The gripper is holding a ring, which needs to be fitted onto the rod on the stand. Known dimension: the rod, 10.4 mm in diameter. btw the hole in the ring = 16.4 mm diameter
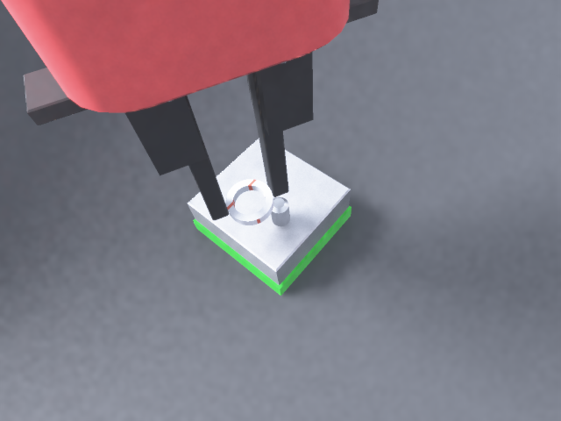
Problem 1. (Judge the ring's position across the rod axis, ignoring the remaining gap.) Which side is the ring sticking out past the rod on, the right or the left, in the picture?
left
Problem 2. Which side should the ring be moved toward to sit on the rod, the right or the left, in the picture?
right
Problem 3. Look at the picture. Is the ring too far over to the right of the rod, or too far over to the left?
left
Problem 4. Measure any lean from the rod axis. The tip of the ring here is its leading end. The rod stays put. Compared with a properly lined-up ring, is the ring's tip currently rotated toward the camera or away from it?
The tip is rotated 6° away from the camera.
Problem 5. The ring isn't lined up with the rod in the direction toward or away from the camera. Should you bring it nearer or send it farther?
Farther
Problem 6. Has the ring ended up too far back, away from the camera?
No
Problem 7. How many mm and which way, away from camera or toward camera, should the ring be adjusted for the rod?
4 mm away from the camera.
